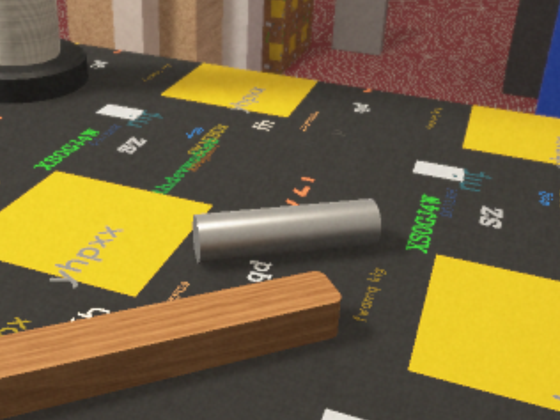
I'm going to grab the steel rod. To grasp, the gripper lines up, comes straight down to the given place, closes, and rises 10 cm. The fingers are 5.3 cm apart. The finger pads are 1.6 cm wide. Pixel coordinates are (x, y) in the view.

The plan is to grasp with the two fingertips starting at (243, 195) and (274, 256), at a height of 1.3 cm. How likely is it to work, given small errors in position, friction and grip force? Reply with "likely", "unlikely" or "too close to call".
too close to call
